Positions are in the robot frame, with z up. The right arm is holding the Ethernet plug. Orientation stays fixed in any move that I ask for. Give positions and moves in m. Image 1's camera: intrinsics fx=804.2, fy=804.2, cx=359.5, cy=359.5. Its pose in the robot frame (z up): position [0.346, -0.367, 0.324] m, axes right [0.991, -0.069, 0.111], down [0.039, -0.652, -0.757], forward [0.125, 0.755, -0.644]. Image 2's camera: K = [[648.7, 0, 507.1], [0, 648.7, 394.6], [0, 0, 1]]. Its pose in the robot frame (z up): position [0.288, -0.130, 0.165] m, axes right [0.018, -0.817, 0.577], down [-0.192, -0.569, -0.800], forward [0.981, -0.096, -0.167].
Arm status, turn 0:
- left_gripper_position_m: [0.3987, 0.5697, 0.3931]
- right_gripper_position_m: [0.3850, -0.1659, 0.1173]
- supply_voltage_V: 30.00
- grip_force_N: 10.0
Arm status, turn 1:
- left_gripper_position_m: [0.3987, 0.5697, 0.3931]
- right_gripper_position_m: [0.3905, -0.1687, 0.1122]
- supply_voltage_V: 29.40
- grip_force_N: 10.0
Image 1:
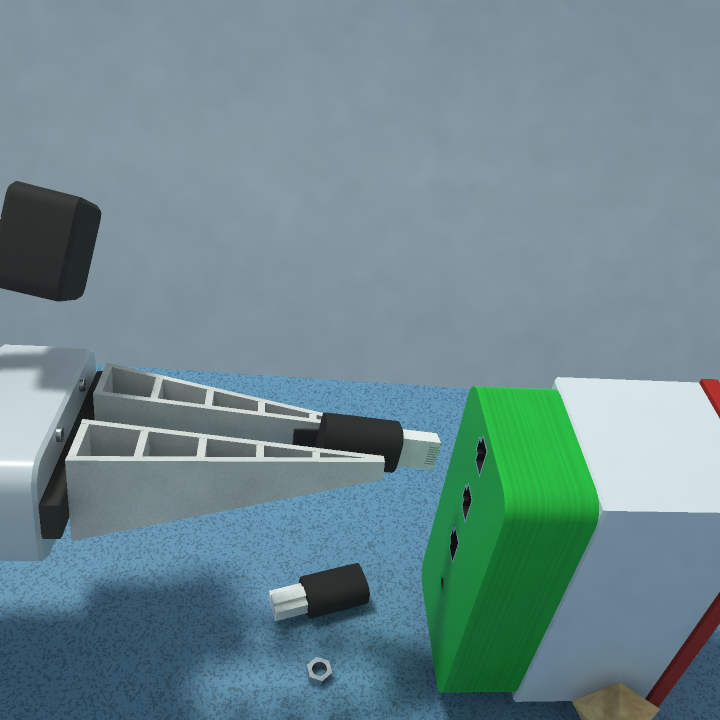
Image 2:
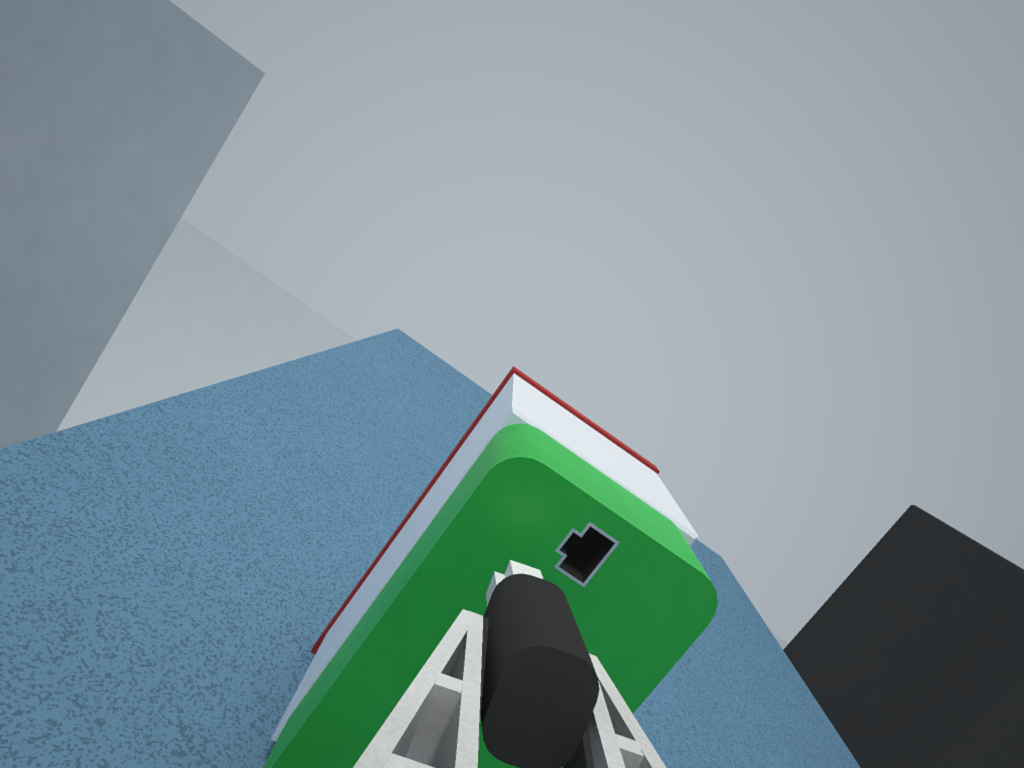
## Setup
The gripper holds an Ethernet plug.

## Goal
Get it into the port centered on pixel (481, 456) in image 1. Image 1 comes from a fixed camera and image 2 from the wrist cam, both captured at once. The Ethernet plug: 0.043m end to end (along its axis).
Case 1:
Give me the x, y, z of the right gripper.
[0.3905, -0.1687, 0.1122]
